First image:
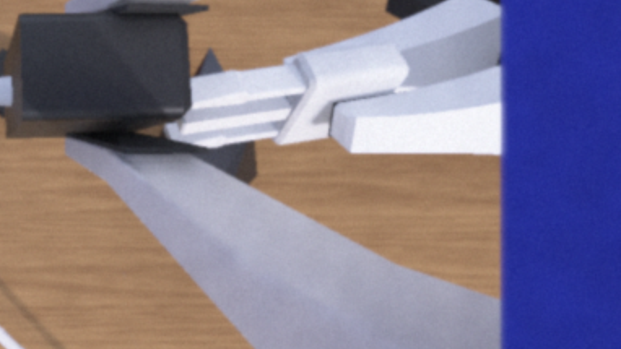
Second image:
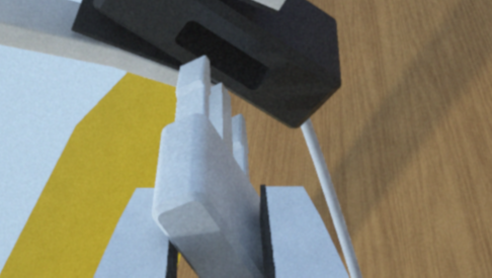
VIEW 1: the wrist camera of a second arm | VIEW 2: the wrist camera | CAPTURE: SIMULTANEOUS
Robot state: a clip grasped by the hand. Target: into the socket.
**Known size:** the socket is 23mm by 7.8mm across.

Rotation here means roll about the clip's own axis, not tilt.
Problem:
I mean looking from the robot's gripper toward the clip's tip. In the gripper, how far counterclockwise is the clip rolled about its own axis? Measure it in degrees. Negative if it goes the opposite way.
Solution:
27

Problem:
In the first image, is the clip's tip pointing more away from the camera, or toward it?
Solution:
toward

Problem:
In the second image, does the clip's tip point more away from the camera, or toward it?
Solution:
away

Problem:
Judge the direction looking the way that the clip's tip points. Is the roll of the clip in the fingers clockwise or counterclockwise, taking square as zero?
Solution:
counterclockwise
